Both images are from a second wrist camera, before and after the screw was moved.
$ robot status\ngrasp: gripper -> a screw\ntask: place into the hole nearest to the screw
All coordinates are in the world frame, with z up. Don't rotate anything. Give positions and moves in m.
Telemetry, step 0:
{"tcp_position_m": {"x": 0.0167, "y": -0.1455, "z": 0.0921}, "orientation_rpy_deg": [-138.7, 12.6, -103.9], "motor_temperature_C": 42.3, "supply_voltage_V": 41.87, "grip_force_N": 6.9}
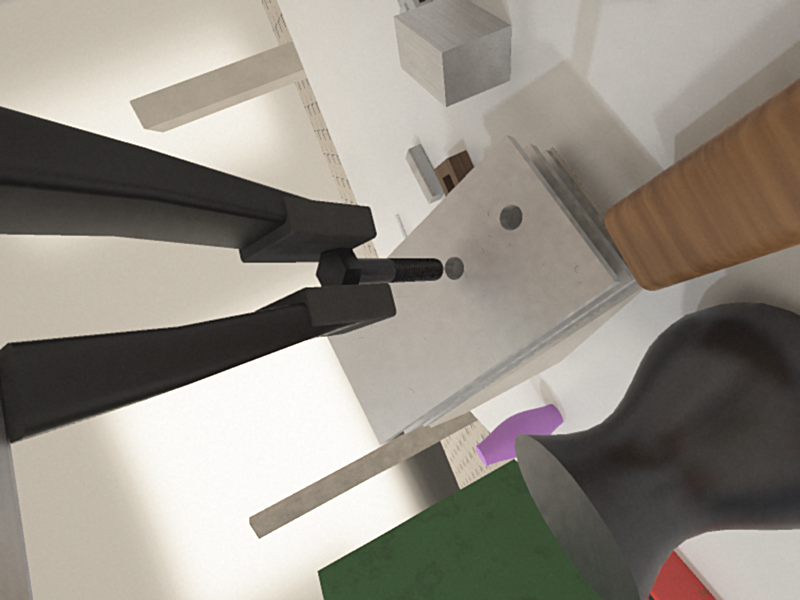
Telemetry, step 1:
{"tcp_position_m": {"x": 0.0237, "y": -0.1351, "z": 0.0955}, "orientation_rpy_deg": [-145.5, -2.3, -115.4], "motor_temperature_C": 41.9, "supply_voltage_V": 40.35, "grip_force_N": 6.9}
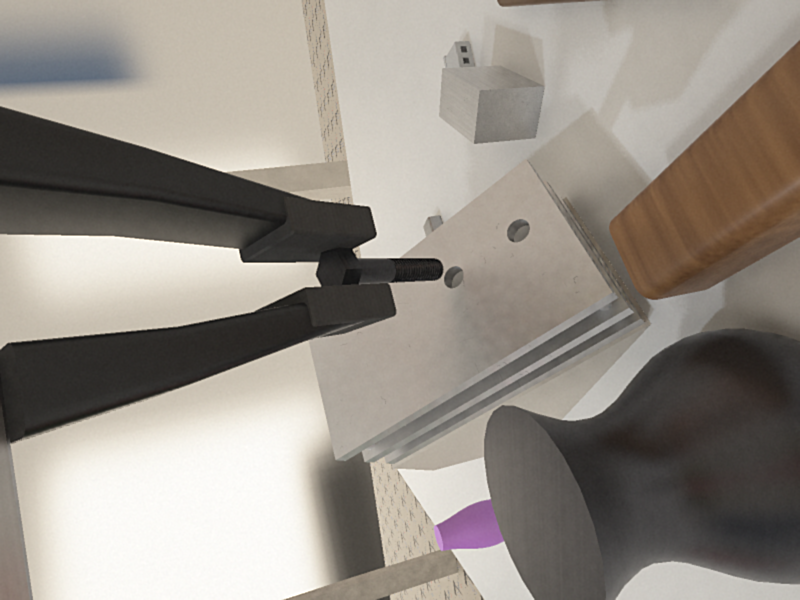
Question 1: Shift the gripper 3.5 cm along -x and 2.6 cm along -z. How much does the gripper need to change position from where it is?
{"x": -0.0350, "y": 0.0000, "z": -0.0260}
